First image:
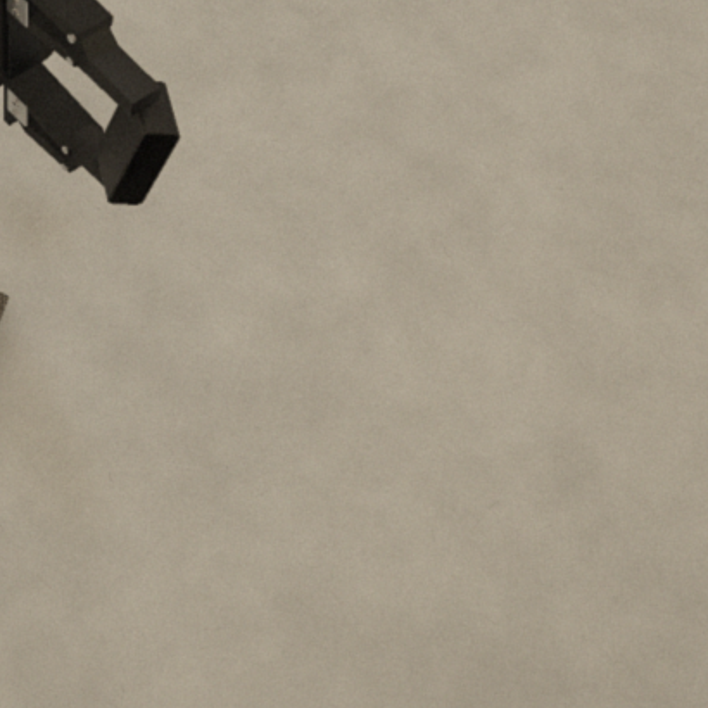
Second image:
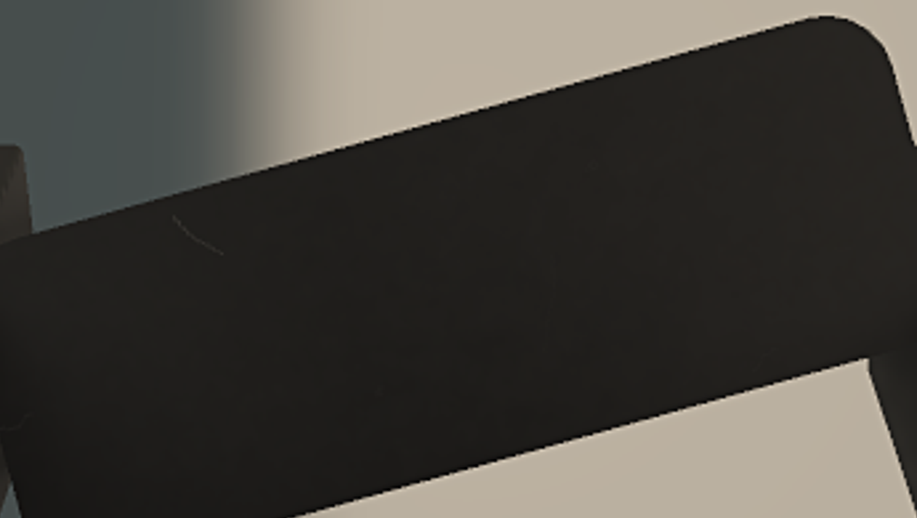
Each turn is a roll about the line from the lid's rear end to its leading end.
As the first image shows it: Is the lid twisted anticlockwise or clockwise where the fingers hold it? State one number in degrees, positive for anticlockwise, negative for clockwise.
-16
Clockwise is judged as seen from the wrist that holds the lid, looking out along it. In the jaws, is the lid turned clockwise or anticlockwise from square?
Anticlockwise
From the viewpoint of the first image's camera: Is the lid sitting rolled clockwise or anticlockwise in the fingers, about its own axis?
Clockwise
